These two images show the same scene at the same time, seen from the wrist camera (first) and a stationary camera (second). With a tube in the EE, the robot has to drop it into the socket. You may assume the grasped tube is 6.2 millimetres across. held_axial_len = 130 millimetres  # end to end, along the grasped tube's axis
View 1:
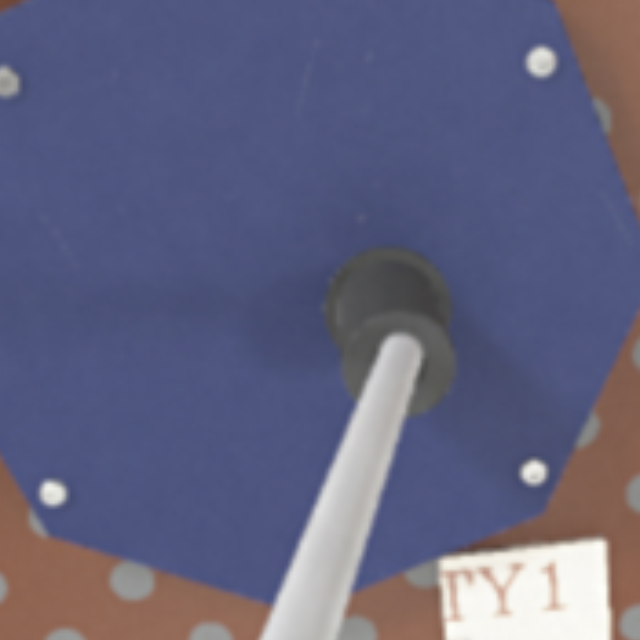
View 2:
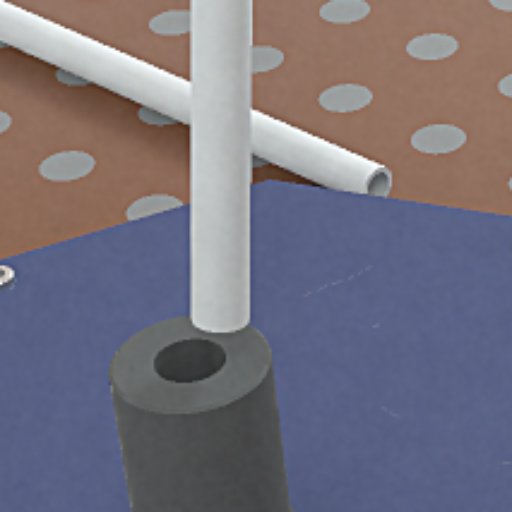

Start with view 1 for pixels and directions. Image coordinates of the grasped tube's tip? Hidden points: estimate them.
(401, 354)

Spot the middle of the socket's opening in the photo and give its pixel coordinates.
(399, 366)

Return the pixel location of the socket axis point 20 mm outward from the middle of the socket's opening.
(408, 414)

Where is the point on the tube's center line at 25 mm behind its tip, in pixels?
(385, 397)

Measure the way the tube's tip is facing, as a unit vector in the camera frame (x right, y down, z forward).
[0.12, -0.32, 0.94]

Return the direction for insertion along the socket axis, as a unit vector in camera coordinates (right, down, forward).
[-0.04, -0.41, 0.91]

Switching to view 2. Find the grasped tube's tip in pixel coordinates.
(220, 319)

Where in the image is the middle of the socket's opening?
(189, 360)

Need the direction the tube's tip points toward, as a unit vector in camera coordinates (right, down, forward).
[-0.05, 0.92, 0.39]

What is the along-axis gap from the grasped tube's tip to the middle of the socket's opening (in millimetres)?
5.3

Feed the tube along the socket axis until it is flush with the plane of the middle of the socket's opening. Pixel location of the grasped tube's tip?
(225, 358)

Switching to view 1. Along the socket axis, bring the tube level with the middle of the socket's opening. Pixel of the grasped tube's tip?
(399, 342)

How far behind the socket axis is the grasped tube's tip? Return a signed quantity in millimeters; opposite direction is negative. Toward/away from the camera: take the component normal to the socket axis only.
-3.9

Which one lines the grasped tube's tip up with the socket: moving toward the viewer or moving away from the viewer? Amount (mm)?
3.9 mm away

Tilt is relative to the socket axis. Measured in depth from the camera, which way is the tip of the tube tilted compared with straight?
Away from the camera

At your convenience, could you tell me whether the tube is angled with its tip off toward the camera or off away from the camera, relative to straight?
Away

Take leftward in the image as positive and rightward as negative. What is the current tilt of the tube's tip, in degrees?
-8°

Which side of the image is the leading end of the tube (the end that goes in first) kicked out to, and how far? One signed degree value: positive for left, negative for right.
-8°

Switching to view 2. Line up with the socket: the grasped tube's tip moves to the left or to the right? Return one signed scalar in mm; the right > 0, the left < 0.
-3.9

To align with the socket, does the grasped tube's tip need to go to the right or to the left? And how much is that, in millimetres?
3.9 mm left
